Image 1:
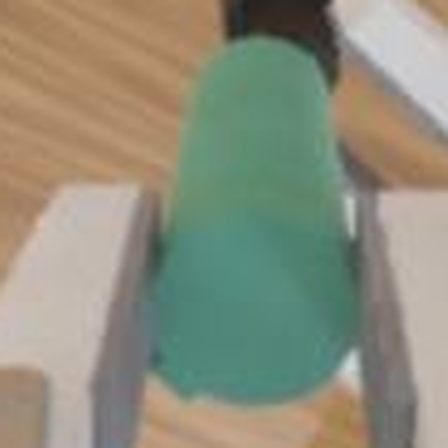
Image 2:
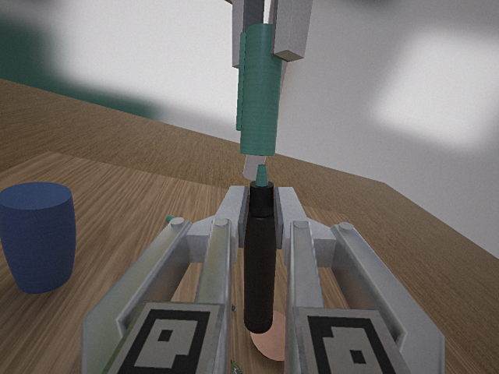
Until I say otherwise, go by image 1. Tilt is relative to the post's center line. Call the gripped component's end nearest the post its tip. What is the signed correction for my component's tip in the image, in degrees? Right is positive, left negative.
-3°
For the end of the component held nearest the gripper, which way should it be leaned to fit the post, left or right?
right
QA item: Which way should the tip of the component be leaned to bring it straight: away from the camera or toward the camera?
The tip should be leaned 9° toward the camera.
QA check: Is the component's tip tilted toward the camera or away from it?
The tip is tilted 9° away from the camera.
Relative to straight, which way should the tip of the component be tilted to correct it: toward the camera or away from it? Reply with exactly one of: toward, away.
toward
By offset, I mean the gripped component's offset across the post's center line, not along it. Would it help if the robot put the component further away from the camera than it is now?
Yes
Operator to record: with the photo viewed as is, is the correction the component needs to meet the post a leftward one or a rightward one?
Rightward
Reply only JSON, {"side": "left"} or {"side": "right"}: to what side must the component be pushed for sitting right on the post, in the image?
{"side": "right"}
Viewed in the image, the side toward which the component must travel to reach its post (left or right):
Right
